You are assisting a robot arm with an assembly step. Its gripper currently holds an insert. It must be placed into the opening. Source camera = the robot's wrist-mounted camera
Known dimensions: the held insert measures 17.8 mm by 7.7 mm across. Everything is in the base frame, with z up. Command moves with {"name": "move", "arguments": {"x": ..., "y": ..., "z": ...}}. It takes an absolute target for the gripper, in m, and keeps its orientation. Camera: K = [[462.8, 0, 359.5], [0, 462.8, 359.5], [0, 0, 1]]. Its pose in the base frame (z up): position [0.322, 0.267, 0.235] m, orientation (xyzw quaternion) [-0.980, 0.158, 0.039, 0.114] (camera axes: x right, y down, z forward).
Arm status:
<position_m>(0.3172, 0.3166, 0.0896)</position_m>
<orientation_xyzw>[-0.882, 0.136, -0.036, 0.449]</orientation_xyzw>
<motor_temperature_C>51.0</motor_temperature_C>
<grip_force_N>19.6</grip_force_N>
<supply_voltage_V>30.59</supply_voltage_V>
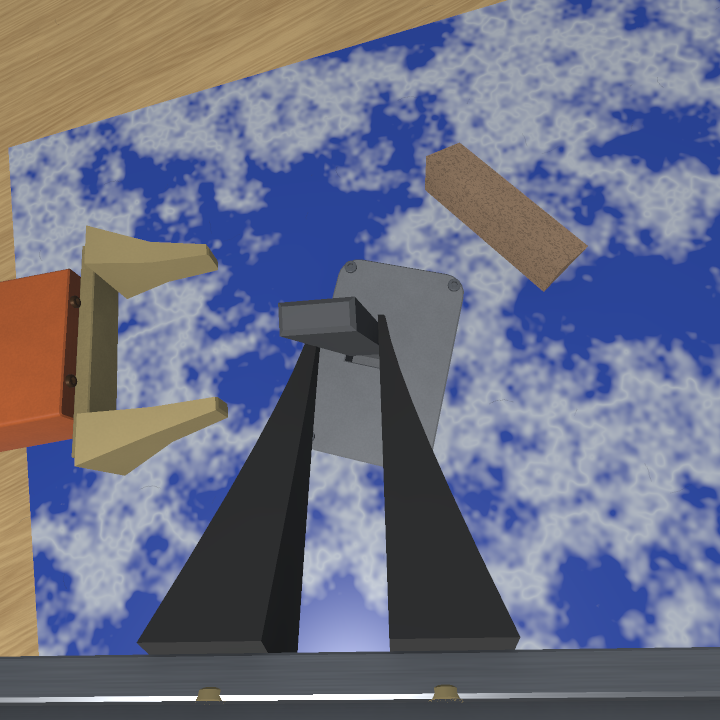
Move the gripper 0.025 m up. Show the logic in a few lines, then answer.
Now at (0.3172, 0.3166, 0.0896)
Move by (0.0000, 0.0000, 0.0250)
x: 0.3172 + 0.0000 = 0.3172
y: 0.3166 + 0.0000 = 0.3166
z: 0.0896 + 0.0250 = 0.1146
Answer: {"name": "move", "arguments": {"x": 0.3172, "y": 0.3166, "z": 0.1146}}
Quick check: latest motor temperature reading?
51.0 C
